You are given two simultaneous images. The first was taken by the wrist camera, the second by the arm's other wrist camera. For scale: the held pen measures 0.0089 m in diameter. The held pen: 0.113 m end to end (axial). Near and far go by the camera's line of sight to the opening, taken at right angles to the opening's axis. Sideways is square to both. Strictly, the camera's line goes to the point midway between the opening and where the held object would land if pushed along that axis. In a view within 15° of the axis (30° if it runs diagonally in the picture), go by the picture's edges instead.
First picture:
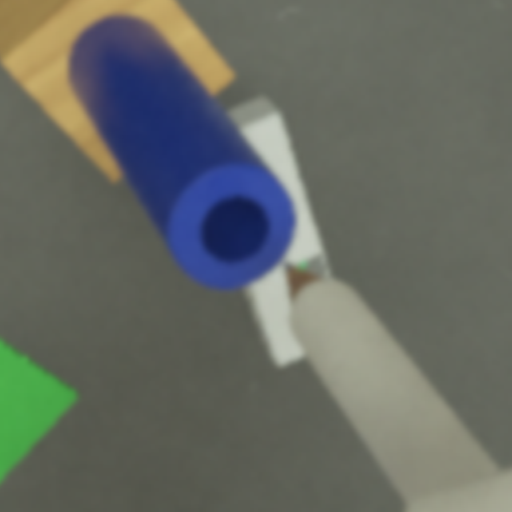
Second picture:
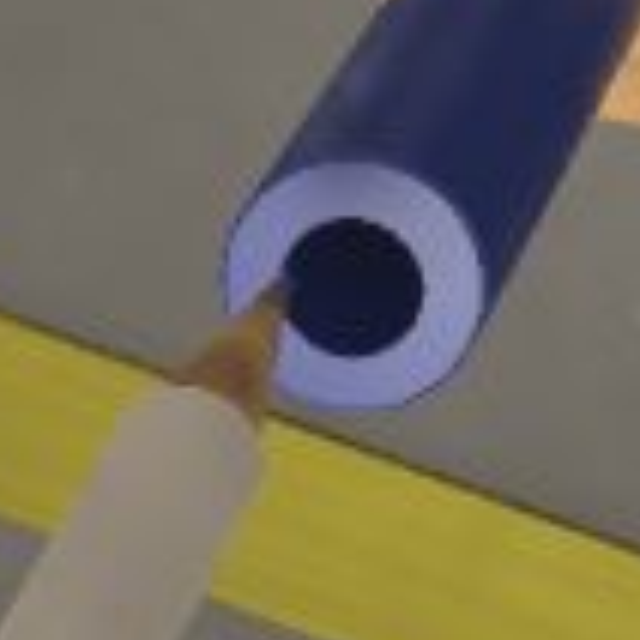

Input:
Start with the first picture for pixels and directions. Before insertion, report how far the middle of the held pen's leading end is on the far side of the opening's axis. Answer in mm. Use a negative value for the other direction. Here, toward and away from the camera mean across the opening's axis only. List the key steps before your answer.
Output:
The first picture: leading end at (286, 263), opening at (235, 229)
The second picture: leading end at (286, 279), opening at (350, 289)
Let g be the gap along the axis, d the offset away from the first picture's camera, and s the offset to the right in the first picture
s ≈ 2.8 mm
In the first picture it looks 7.1 mm out along the axis: 0.5 g + 0.87 d - 0.01 s = 7.1
In the second picture it looks 1.3 mm out along the axis: 0.48 g - 0.84 d + 0.25 s = 1.3
Solving: g = 7.8 mm, d = 3.7 mm
Answer: 3.7

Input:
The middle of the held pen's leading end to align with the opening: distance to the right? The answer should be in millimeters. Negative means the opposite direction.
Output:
-2.8

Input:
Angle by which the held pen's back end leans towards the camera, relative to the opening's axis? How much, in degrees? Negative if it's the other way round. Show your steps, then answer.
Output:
If it were straight, the held pen would be seen about 32° from end-on
It's seen about 25° from end-on
Its back end leans 32 - 25 = 7° nearer to the camera, so its leading end points further from the camera
Answer: 7

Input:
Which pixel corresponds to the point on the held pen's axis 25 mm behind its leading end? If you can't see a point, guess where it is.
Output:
(342, 339)

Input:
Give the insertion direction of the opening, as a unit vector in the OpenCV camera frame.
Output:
[-0.40, -0.59, 0.70]

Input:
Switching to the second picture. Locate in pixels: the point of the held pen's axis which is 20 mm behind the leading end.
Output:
(177, 475)

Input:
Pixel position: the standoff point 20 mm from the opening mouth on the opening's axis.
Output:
(258, 442)

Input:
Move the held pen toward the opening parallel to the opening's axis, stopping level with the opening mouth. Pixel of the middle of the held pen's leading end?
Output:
(321, 223)

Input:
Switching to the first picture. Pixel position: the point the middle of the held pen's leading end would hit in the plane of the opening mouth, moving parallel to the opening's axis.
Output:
(267, 237)

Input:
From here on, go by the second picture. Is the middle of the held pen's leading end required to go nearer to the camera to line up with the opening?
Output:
no
